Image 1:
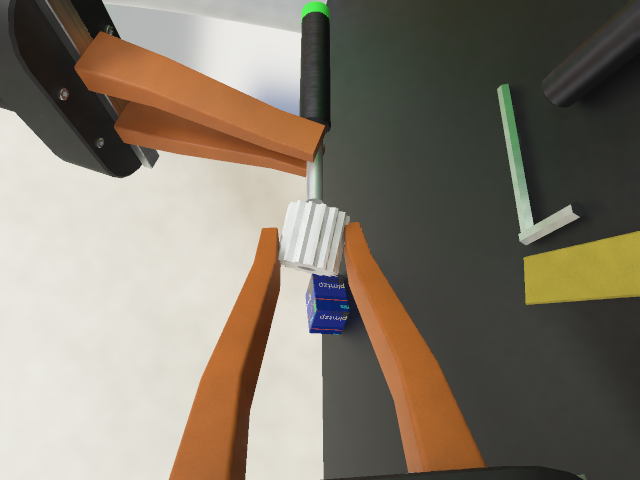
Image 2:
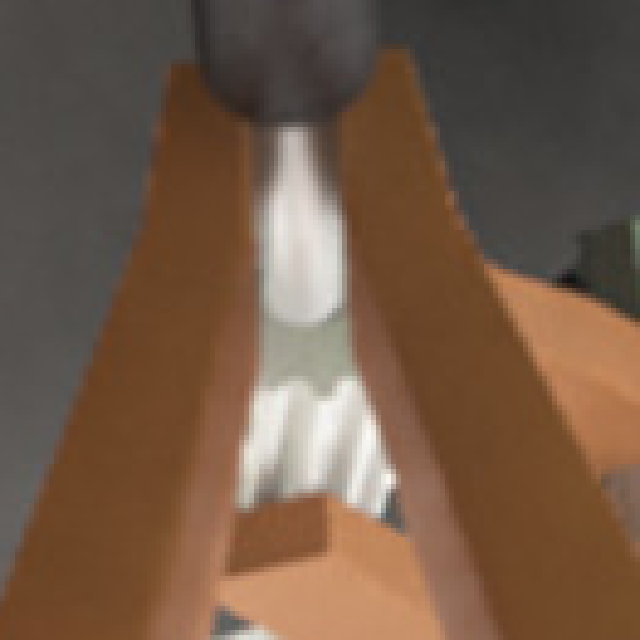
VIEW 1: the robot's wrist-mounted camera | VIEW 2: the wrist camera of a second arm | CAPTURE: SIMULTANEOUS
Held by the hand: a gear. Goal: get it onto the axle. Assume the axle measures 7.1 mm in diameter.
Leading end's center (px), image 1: (319, 211)
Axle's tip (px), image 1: (314, 202)
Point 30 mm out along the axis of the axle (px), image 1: (313, 271)
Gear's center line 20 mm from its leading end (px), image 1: (308, 259)
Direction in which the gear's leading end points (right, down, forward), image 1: [0.21, -0.96, 0.21]
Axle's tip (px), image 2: (302, 291)
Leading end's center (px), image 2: (307, 295)
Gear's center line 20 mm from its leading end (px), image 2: (278, 425)
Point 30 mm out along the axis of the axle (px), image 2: (311, 431)
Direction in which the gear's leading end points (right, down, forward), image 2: [0.14, -0.71, -0.69]
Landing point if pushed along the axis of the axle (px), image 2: (306, 271)
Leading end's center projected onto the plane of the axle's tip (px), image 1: (319, 202)
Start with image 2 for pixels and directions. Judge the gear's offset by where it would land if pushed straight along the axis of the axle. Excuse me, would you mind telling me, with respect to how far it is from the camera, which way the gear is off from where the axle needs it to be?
Too far from the camera
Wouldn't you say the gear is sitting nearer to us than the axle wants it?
No
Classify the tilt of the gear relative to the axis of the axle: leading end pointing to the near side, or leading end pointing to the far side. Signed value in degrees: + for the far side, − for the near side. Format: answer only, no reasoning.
12
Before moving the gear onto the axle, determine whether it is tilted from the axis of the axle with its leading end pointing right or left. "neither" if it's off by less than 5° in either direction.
Right
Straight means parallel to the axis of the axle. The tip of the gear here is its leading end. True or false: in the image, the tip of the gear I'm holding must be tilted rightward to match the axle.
False
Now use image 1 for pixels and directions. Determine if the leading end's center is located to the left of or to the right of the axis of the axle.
Right
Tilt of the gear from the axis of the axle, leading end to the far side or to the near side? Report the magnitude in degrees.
Near side, 11°
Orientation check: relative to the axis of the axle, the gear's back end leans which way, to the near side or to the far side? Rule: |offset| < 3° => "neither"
Far side
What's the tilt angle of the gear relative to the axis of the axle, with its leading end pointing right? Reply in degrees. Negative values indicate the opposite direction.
12
